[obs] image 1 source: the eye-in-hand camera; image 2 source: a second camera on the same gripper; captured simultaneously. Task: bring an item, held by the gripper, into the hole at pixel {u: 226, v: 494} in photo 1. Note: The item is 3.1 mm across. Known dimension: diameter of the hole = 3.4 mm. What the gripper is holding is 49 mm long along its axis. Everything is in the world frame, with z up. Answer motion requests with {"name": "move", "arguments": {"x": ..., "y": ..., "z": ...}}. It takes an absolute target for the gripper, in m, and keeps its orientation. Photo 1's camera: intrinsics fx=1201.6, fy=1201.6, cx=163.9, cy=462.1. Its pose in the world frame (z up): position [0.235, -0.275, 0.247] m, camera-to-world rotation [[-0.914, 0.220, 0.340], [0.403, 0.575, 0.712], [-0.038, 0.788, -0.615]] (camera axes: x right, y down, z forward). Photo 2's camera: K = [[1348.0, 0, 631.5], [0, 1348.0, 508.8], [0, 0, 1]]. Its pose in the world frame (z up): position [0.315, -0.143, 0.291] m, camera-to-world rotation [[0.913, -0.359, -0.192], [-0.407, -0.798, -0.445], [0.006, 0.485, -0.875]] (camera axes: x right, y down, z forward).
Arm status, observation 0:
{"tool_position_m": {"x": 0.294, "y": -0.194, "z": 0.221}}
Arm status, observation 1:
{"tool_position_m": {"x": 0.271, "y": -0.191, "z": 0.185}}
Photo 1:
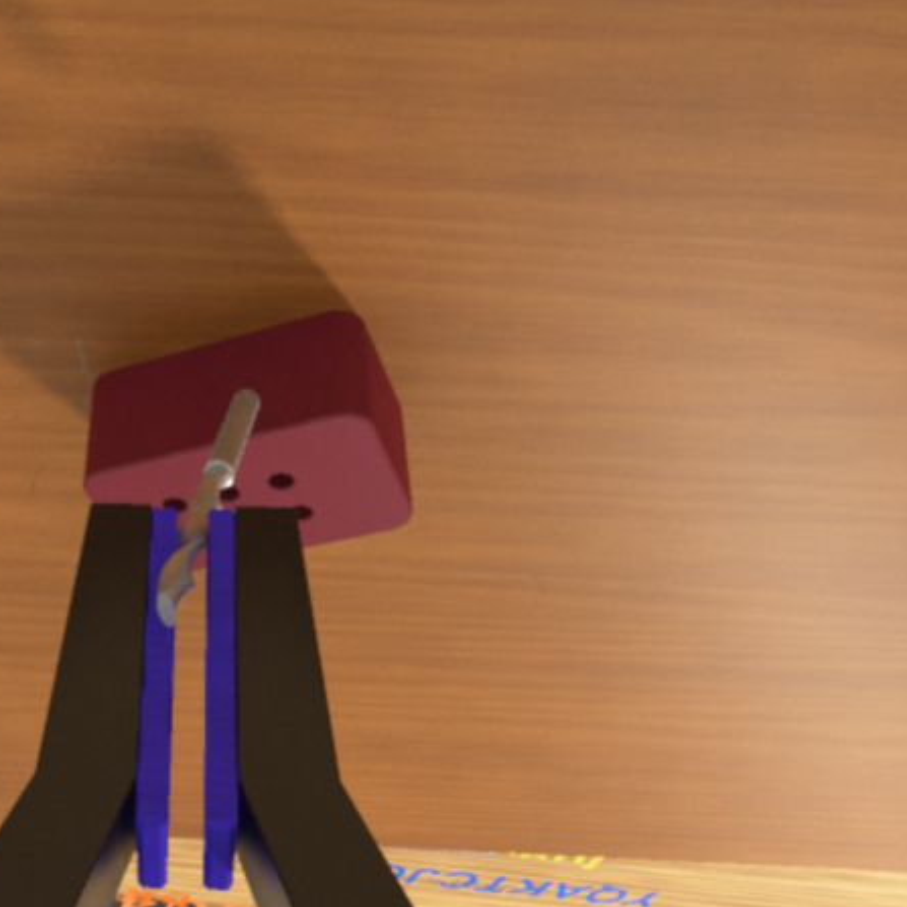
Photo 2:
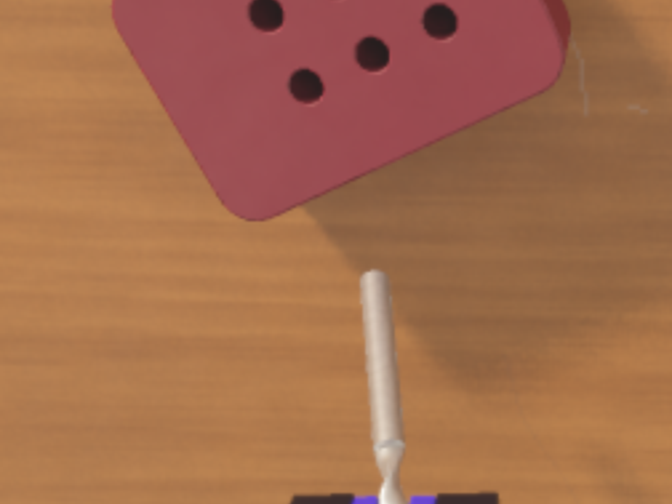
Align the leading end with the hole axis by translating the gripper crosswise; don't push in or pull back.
{"name": "move", "arguments": {"x": 0.281, "y": -0.171, "z": 0.185}}
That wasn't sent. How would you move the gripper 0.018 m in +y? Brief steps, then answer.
Now at {"x": 0.271, "y": -0.191, "z": 0.185}
Move by {"x": 0.000, "y": 0.018, "z": 0.000}
x: 0.271 + 0.000 = 0.271
y: -0.191 + 0.018 = -0.173
z: 0.185 + 0.000 = 0.185
So: {"name": "move", "arguments": {"x": 0.271, "y": -0.173, "z": 0.185}}
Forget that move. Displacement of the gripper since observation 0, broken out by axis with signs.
{"x": -0.023, "y": 0.003, "z": -0.036}
